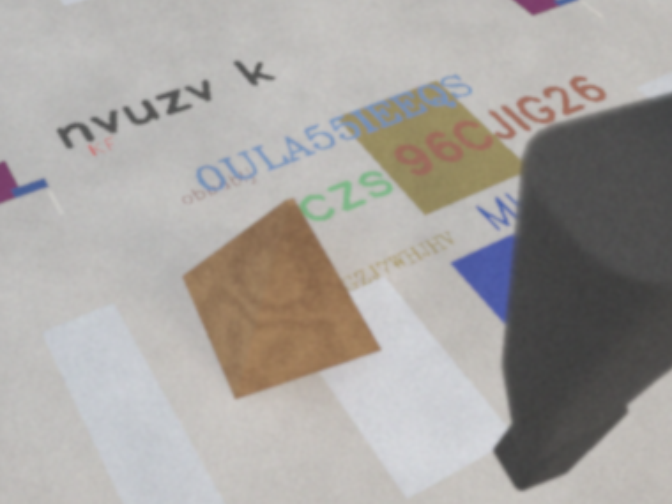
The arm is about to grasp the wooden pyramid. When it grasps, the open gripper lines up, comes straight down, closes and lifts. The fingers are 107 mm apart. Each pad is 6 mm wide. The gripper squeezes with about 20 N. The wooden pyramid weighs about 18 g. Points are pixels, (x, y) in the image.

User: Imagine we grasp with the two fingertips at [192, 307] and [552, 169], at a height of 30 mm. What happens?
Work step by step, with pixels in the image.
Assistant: Way in: clear.
The fingers overlap it by 7 mm from their tips.
Width at the pads: 15 mm
Once gripped, the pads press on it about 25° from head-on.
Weight: about 18 g
Center of mass: [281, 287], 6 mm horizontally from the middle of where it's gripped
The pads can hold that.
Answer: It's held firmly, and lifts cleanly.
